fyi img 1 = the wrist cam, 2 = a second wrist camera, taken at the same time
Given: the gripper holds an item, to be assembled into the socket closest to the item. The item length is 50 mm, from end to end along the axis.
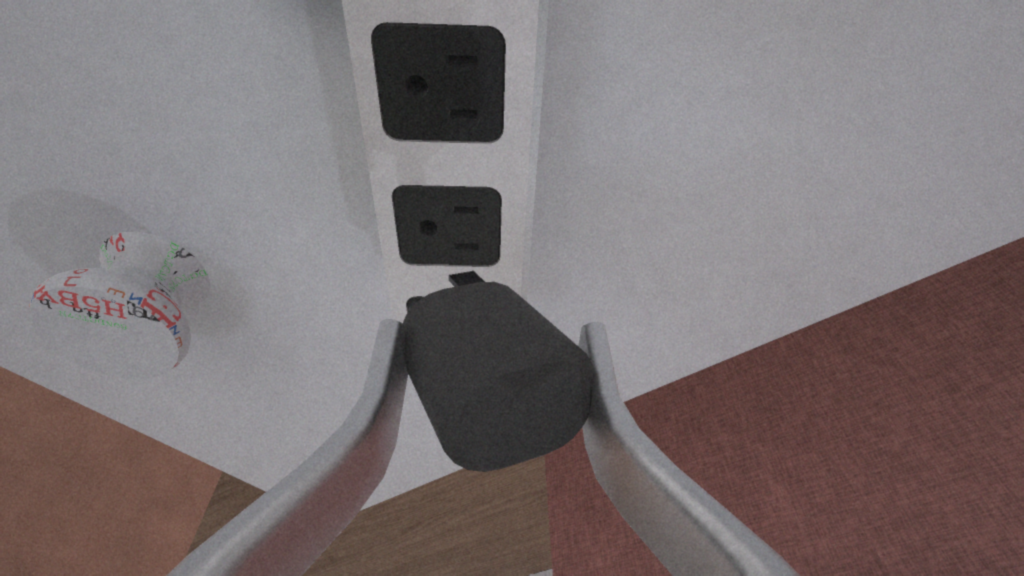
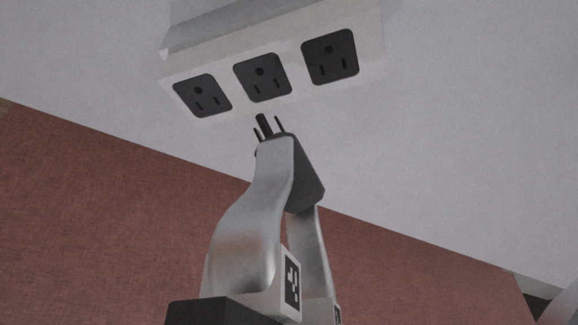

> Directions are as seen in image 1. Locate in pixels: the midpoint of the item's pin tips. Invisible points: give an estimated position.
(442,303)

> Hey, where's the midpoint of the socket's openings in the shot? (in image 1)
(448,228)

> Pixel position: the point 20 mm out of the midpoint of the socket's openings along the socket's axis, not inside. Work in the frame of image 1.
(442,272)

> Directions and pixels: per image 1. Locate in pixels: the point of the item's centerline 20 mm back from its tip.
(468,338)

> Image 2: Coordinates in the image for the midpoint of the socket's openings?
(263,79)

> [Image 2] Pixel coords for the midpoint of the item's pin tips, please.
(262,120)

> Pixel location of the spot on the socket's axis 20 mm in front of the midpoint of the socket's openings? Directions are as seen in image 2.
(261,102)

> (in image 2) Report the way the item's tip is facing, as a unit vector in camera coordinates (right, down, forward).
[-0.43, -0.83, 0.35]

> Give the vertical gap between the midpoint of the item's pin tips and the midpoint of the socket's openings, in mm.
33

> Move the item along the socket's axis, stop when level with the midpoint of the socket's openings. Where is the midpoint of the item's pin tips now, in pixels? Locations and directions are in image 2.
(266,80)

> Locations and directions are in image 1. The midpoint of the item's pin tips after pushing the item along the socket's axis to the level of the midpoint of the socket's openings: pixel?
(452,225)

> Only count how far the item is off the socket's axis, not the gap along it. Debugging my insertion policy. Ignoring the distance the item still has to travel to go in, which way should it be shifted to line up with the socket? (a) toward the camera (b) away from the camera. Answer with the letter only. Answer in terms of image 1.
b

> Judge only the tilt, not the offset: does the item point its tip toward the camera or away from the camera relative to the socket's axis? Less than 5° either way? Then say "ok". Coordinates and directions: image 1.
away

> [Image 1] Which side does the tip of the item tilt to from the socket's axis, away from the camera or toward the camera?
away
